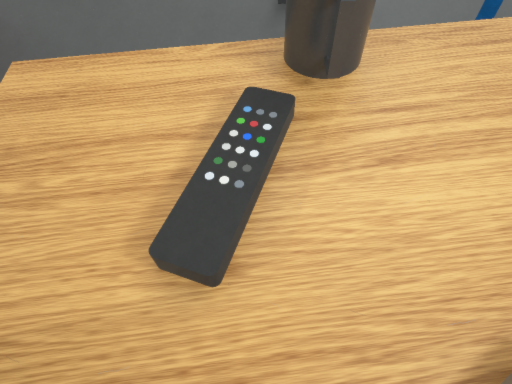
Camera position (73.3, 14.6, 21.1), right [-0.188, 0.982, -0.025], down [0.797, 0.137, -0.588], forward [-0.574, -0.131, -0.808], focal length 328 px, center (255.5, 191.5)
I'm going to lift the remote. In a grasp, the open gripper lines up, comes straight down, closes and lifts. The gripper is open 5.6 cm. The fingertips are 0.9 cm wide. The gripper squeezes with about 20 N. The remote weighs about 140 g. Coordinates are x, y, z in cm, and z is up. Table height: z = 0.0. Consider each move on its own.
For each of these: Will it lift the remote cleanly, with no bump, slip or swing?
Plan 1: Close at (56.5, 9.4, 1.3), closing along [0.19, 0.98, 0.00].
Yes.
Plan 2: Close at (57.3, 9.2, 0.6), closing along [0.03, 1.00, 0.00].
Yes.
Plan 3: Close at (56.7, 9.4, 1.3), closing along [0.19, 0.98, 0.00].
Yes.
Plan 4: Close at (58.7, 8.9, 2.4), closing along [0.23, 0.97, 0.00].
No.
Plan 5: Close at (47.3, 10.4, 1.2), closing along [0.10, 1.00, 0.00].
No.
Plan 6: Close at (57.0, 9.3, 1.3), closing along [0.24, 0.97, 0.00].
Yes.
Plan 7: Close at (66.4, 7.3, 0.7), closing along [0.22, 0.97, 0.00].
No.
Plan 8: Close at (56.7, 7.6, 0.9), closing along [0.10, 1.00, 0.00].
No.
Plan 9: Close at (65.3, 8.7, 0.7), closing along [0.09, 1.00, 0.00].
No.
